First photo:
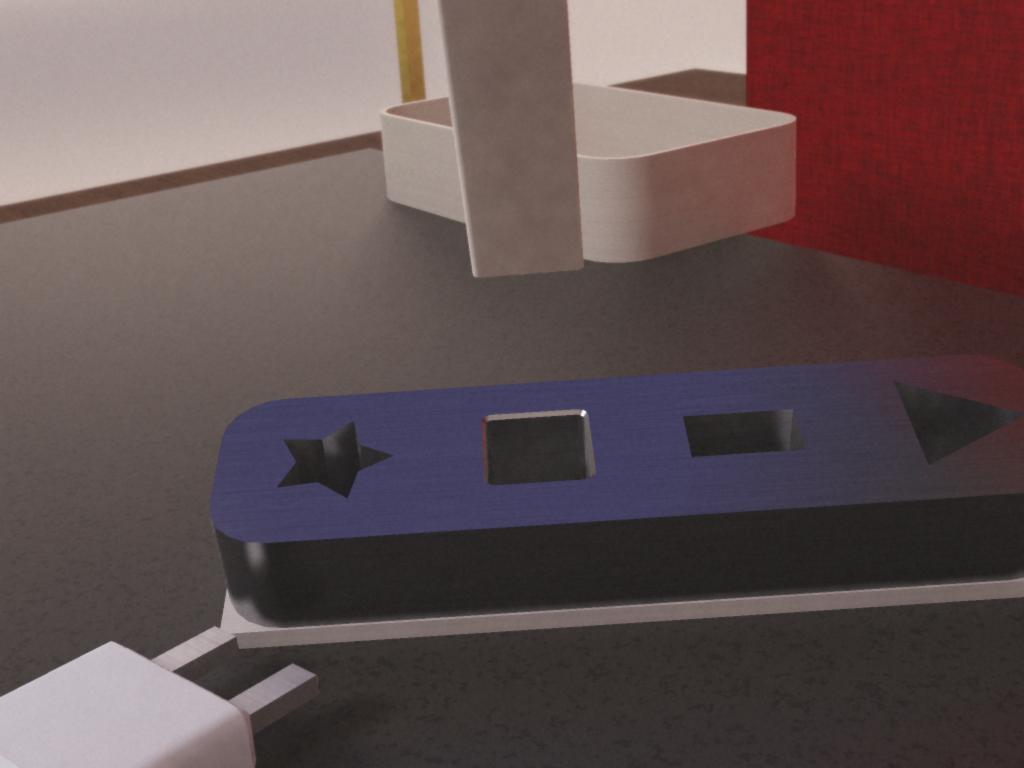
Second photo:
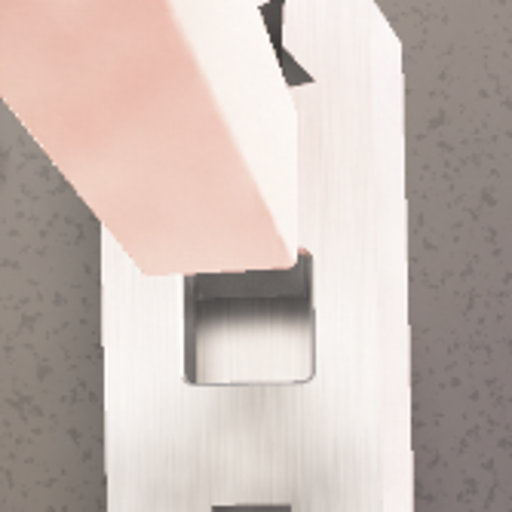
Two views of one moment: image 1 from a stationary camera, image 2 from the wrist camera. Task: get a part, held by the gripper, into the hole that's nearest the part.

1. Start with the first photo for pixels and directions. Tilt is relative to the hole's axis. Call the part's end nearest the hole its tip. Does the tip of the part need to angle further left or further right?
Further left
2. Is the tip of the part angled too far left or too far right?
Too far right
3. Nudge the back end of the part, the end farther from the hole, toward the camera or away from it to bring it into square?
Away from it
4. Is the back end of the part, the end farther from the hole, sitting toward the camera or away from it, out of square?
Toward the camera
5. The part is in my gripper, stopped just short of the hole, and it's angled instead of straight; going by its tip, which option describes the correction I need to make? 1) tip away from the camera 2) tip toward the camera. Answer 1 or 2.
2
